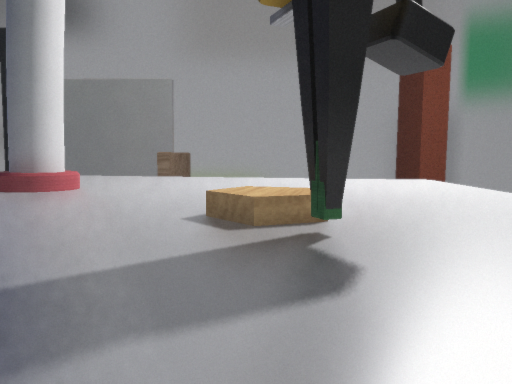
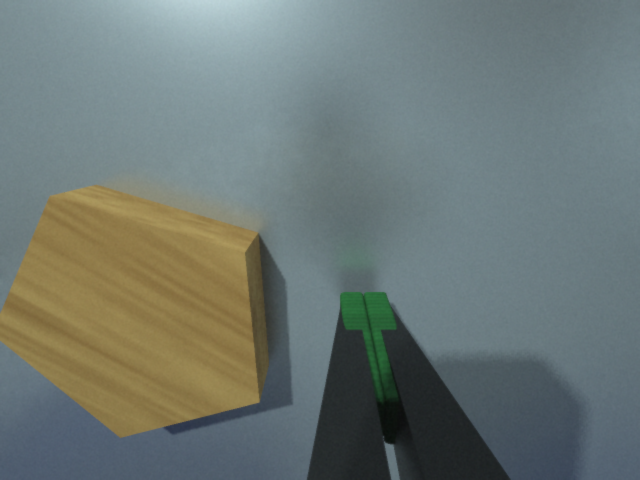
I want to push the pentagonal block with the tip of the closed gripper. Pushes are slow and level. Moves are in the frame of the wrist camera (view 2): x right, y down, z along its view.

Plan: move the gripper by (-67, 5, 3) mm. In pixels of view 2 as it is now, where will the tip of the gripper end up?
(151, 320)

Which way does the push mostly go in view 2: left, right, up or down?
left

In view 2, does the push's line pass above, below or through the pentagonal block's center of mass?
Through it

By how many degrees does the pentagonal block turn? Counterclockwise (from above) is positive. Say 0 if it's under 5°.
0

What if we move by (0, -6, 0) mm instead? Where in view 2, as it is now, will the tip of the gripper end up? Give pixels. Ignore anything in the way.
(362, 287)
